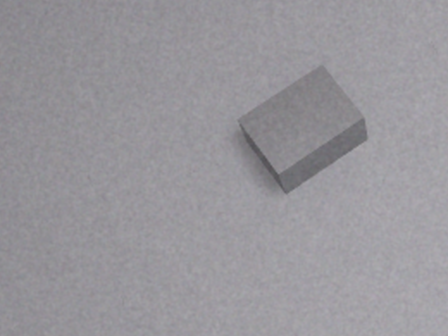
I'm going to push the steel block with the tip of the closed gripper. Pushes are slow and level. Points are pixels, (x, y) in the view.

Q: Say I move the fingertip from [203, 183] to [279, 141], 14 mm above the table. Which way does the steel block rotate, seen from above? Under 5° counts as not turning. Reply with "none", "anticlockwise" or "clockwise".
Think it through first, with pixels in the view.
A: In the view, it goes mostly right.
The center of mass is at [304, 129].
The push's line passes through the center of mass.
Pushing right, through the center of mass, slides it with almost no turn.
Answer: none
